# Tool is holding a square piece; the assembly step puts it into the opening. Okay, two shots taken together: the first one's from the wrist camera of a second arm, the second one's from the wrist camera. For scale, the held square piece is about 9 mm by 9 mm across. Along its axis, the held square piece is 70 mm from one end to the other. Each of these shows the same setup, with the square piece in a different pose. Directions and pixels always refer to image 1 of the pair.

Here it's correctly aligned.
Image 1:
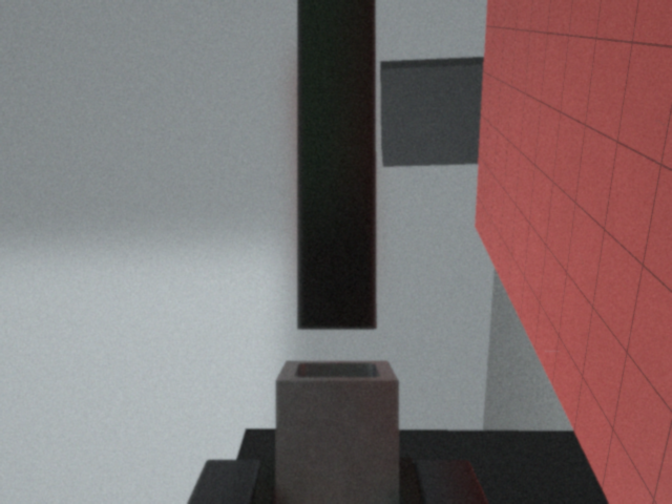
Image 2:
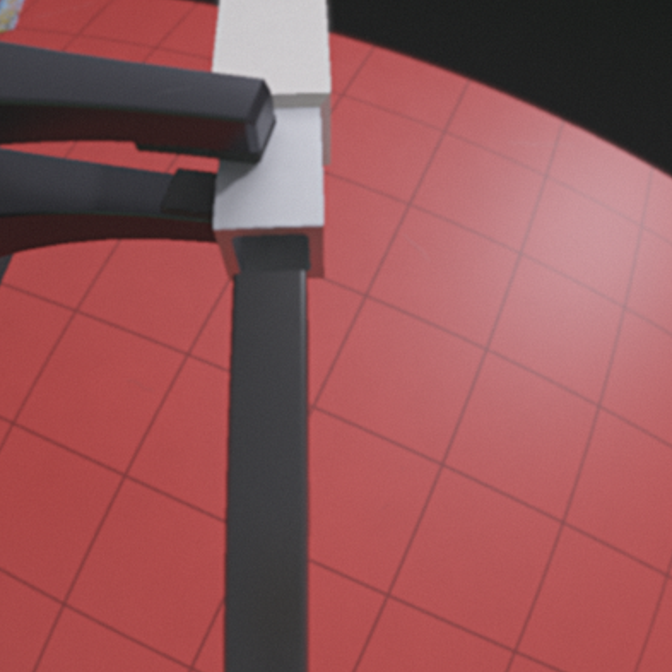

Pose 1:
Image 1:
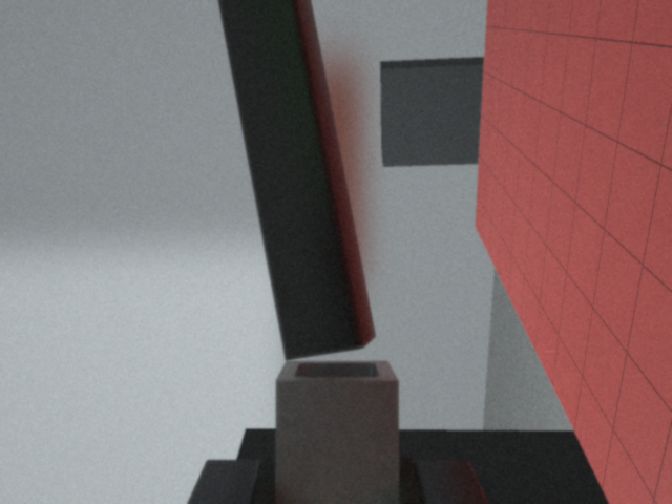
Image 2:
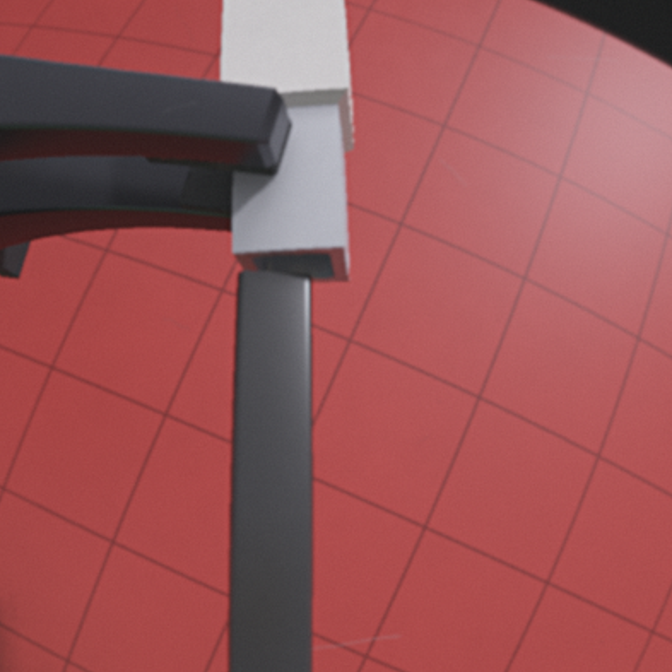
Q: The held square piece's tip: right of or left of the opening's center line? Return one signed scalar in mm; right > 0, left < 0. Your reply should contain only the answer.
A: -1
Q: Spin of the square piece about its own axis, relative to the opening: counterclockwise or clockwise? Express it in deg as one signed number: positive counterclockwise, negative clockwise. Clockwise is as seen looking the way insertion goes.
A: -14.0
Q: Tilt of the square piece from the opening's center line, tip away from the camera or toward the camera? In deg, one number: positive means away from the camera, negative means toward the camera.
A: -0.6
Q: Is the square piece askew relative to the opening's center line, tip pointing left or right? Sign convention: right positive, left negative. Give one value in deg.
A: 10.7
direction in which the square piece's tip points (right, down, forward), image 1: [0.19, 0.98, -0.03]
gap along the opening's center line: 3 mm
